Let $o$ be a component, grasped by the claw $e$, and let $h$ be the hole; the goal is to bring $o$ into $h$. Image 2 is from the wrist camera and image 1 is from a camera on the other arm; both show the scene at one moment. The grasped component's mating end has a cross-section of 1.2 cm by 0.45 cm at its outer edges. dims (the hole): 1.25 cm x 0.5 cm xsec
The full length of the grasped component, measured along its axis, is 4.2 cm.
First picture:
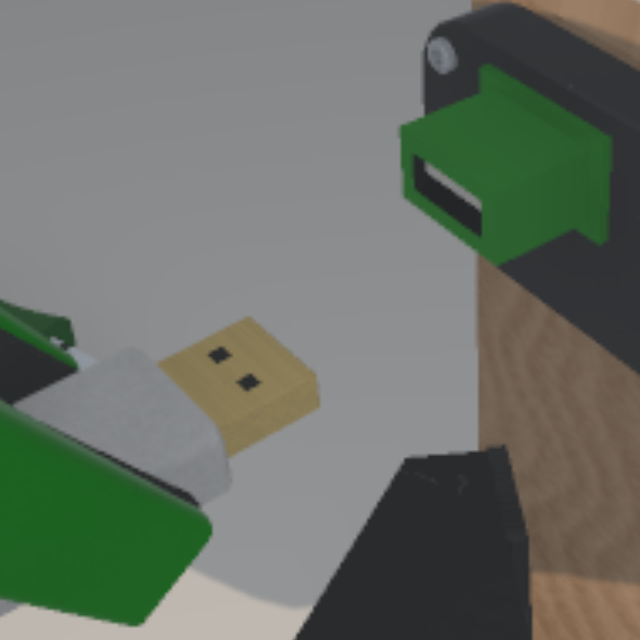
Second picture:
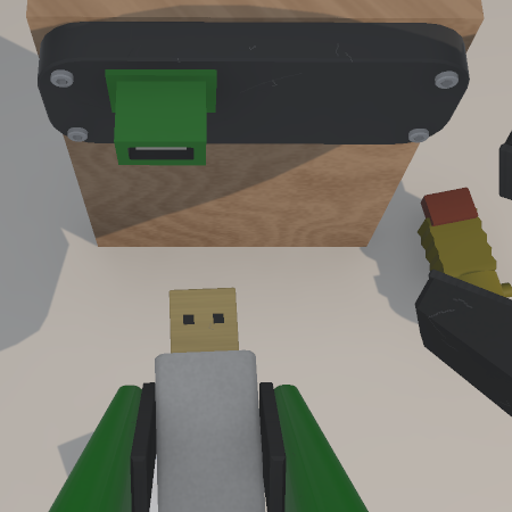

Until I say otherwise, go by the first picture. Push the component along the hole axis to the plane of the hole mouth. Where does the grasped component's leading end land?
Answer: (491,261)
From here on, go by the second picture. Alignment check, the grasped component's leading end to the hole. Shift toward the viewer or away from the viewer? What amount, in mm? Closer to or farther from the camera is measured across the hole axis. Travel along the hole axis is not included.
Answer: Toward, 4.2 mm
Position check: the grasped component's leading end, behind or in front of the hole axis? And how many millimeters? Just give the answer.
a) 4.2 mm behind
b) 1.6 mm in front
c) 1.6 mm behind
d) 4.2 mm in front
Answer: a
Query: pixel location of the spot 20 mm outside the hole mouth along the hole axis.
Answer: (159,252)
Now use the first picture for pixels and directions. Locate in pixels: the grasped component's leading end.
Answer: (284,360)
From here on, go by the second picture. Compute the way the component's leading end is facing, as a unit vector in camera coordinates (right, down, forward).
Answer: [-0.04, -0.93, 0.36]
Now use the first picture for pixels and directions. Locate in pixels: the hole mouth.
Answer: (446,195)
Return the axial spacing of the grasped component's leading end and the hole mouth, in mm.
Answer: 26.1 mm
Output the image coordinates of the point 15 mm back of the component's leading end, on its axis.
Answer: (156,428)
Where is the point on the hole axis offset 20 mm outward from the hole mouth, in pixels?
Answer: (290,264)
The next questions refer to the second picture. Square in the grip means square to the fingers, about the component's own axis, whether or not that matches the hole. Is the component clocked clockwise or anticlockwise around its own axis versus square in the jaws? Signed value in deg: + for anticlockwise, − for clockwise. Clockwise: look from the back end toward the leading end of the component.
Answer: 0
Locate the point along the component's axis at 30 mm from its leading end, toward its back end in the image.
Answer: (209,461)
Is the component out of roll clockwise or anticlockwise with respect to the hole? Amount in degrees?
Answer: 0°
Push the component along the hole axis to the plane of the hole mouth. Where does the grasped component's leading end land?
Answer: (202,164)
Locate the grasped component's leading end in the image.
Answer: (202,292)
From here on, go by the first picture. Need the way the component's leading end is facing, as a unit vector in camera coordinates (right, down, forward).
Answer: [0.79, -0.40, 0.46]
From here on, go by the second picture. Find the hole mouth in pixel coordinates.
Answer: (161,153)
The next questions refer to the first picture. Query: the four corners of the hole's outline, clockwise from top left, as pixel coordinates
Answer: (412,152), (481,201), (482,239), (413,189)
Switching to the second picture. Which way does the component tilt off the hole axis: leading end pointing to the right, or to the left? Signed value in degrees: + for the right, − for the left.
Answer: -2
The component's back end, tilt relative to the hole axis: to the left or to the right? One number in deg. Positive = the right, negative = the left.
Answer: 2
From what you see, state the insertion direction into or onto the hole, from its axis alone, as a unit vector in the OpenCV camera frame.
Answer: [0.00, -0.93, 0.38]
